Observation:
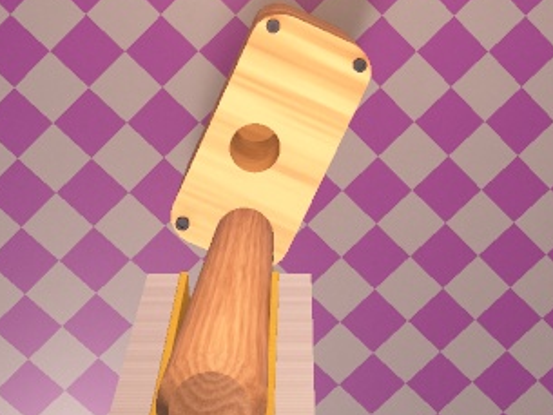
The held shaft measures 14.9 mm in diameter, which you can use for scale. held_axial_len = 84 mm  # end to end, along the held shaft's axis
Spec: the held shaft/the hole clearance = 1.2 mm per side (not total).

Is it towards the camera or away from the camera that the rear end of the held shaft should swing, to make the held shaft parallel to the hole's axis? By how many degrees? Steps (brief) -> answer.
Leading end at [244, 234]
50 mm back along its center line: [229, 312]
If it were straight, that would be at [235, 351]
The difference has a component of 37.5 px towards the camera
At about 5.15 px/mm, that's 37.5 / 5.15 = 7.3 mm
Its rear end leans asin(7.3 / 50) = 8° that way, so its leading end points away from the camera
Answer: 8° away
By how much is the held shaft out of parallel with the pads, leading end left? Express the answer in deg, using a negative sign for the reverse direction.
1
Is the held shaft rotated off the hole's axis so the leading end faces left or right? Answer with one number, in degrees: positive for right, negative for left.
2
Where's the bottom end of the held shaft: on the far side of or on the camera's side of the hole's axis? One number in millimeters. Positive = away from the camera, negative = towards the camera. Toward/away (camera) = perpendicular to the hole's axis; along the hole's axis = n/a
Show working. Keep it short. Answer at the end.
Leading end at [244, 234], hole at [255, 148]
Gap along the axis ≈ 59.7 mm
Pushed straight in, it lands at [250, 160]
Its miss has a component of 12.8 px away from the camera
Scale that way ≈ 2.85 px/mm
Offset = 12.8 / 2.85 = 4.5 mm
Answer: 4.5
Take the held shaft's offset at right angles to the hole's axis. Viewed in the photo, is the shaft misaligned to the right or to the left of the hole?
Left
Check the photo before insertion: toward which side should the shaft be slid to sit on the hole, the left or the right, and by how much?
The right, 1.3 mm
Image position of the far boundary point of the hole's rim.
[253, 172]
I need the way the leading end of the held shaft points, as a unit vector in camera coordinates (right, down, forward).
[-0.02, 0.00, 1.00]
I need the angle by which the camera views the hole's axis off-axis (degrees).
17
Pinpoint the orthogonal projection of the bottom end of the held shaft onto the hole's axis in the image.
[250, 218]
